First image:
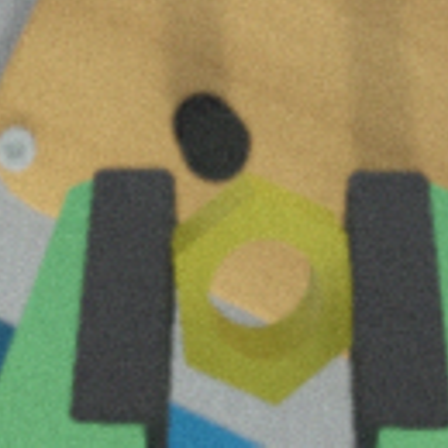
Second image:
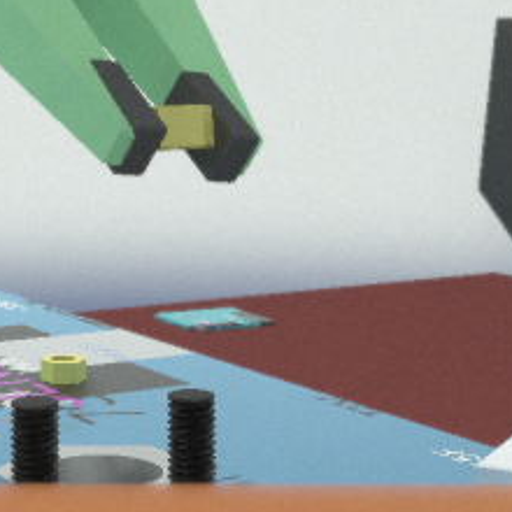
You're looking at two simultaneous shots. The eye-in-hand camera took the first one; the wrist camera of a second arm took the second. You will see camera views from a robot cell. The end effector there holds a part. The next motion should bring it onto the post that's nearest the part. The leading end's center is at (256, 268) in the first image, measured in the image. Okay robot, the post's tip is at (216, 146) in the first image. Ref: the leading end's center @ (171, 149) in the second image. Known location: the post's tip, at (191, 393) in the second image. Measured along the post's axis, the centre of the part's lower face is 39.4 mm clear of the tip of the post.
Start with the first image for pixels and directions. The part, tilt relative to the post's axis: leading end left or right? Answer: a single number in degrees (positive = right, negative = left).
0
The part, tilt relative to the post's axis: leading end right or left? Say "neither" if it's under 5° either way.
neither
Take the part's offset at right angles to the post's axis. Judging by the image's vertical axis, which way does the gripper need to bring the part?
Up
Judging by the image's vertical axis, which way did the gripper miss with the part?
Down
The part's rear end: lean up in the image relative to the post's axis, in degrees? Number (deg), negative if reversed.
-7
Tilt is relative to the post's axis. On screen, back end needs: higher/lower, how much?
Higher, 7°
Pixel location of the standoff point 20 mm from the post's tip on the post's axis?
(233, 171)
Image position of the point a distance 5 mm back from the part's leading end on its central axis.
(263, 290)
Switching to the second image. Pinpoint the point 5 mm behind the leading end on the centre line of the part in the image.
(169, 119)
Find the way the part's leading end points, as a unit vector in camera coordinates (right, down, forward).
[0.07, 0.99, -0.10]
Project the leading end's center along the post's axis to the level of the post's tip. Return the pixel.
(172, 388)
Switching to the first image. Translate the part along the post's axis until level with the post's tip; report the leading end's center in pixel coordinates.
(217, 191)
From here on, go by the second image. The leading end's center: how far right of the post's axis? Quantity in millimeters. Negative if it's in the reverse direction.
-3.0
